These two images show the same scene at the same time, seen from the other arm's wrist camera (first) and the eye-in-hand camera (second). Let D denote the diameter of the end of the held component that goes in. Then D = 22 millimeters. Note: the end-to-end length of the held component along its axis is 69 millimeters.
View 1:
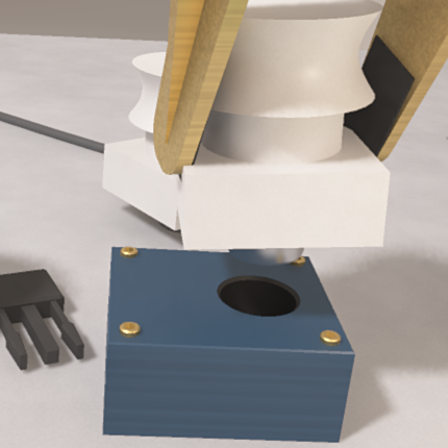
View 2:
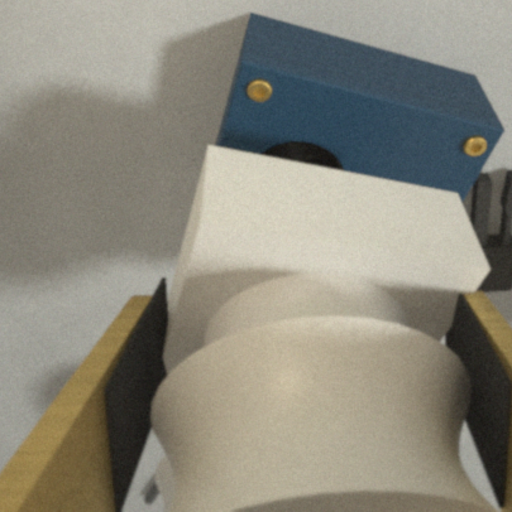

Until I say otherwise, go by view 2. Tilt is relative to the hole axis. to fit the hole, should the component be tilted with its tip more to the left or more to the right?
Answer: right
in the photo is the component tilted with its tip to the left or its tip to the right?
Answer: left
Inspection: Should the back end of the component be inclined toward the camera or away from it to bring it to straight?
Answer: The back end should be inclined 2° toward the camera.
